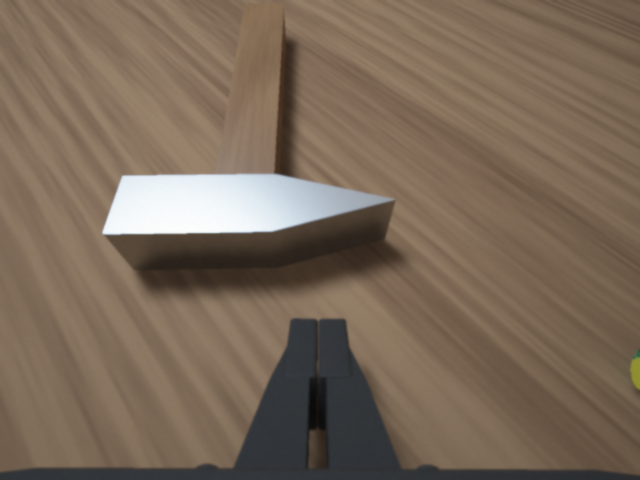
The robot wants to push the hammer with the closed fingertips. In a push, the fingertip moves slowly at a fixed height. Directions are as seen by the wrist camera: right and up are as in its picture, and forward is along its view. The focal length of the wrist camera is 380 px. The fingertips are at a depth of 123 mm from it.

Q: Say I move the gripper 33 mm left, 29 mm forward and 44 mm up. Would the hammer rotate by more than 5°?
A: No
